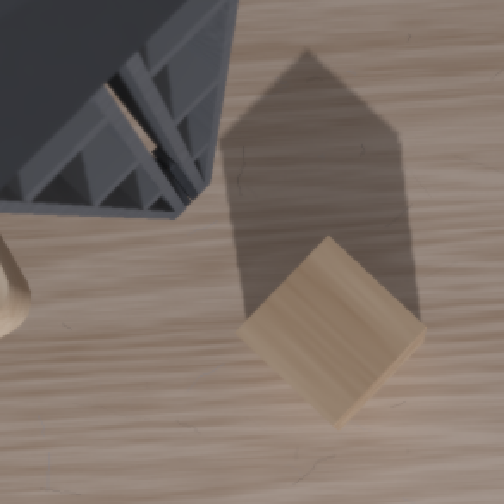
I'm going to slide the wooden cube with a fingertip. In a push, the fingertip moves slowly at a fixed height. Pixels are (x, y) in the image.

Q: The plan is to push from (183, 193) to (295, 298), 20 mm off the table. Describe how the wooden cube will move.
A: It slides along with almost no turn.
